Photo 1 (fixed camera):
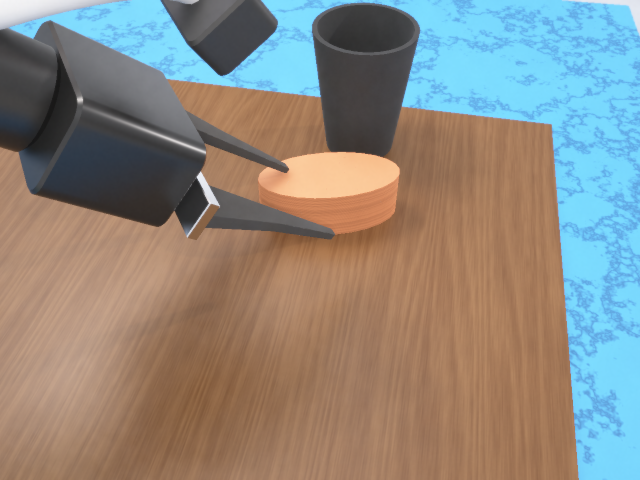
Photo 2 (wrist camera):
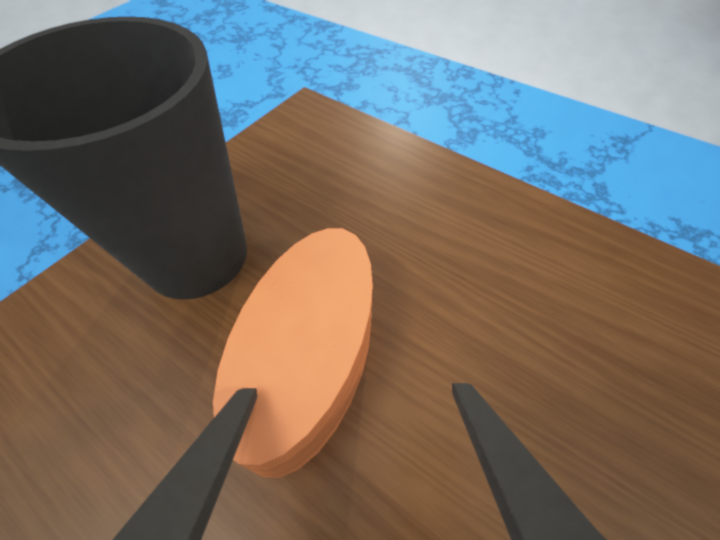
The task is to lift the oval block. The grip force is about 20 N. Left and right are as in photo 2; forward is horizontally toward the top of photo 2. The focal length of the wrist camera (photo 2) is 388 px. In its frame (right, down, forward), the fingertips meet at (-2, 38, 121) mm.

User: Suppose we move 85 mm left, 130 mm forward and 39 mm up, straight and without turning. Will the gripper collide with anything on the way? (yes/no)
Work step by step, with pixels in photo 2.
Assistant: Path of the gripper's tip: (354, 390) to (153, 51)
Height above the table: 35 mm to 74 mm
After 63 mm, a finger hits the cup at (162, 232).
Answer: yes

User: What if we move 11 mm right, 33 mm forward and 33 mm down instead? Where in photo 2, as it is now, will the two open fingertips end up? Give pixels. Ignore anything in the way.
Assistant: (311, 337) and (452, 334)

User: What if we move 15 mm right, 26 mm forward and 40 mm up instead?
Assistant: (292, 247) and (523, 242)

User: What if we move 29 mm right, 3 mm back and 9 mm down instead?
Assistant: (351, 409) and (536, 404)

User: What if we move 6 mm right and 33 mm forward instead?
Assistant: (286, 301) and (456, 297)
